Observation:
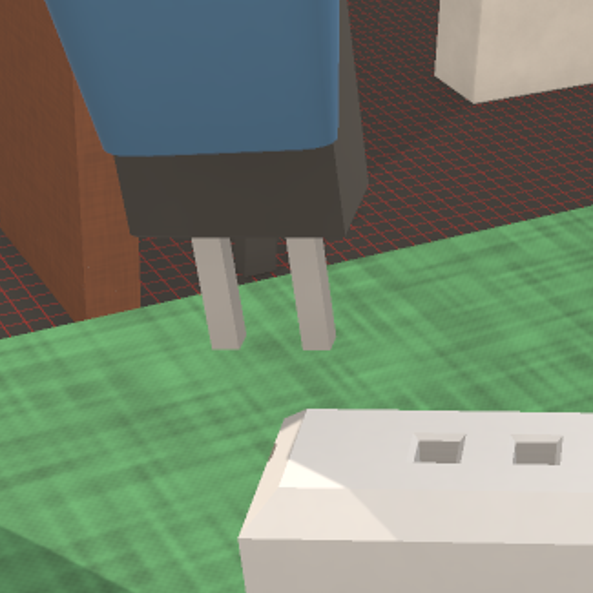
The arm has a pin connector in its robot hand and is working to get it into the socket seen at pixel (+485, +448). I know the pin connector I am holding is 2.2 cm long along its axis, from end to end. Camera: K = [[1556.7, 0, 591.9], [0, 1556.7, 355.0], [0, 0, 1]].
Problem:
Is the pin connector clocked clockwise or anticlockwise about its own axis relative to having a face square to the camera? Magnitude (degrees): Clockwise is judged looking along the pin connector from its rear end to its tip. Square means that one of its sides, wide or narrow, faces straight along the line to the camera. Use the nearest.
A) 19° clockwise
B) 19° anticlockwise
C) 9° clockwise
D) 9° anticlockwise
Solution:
A
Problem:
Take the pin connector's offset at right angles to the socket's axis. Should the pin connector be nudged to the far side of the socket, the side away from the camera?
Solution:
No
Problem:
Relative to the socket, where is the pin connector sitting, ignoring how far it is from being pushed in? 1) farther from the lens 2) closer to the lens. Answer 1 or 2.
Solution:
1
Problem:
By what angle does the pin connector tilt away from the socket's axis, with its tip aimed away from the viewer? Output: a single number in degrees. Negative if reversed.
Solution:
1
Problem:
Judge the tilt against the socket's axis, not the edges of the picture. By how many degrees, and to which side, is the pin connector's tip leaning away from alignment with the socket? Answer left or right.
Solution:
2 degrees, right
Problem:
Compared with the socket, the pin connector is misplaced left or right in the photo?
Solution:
Left
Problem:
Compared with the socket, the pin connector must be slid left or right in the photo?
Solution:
Right
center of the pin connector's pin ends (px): [274, 342]
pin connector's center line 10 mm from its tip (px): [247, 177]
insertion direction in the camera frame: [0.01, 0.86, 0.50]
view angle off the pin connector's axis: 60°
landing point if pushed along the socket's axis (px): [278, 373]
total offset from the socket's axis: 14.3 mm
